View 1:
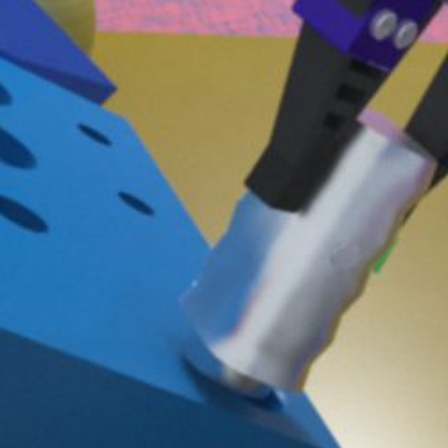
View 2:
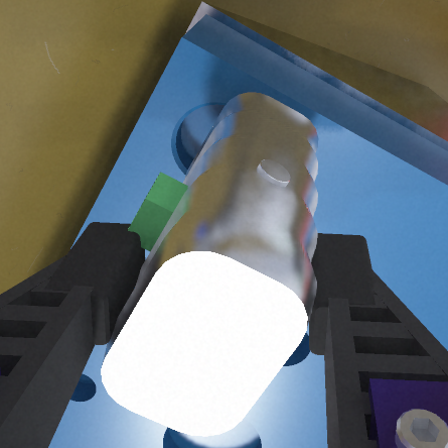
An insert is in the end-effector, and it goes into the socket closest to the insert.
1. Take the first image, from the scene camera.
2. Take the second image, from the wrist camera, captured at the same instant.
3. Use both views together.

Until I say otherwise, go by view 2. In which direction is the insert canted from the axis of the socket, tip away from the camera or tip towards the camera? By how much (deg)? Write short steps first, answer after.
If it were straight, the insert would be seen about 25° from end-on
It's seen about 27° from end-on
Its rear end leans 27 - 25 = 2° away from the camera, so its tip points towards the camera
=> 2 deg towards

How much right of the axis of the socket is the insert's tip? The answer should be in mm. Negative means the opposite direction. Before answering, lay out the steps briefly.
Tip at (253, 151), socket at (218, 146)
Gap along the axis ≈ 2.2 mm
Pushed straight in, it lands at (254, 147)
Its miss has a component of 34.6 px right
Scale that way ≈ 3.81 px/mm
Offset = 34.6 / 3.81 = 9.1 mm
=> +9.1

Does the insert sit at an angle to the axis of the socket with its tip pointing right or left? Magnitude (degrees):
0 deg
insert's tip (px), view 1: (224, 370)
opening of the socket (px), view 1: (242, 380)
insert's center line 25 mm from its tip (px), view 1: (281, 277)
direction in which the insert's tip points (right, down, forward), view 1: [-0.53, 0.83, 0.20]
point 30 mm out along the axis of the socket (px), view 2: (195, 204)
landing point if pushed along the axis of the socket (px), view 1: (219, 378)

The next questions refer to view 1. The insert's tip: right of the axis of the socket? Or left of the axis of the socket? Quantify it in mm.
4.6 mm left
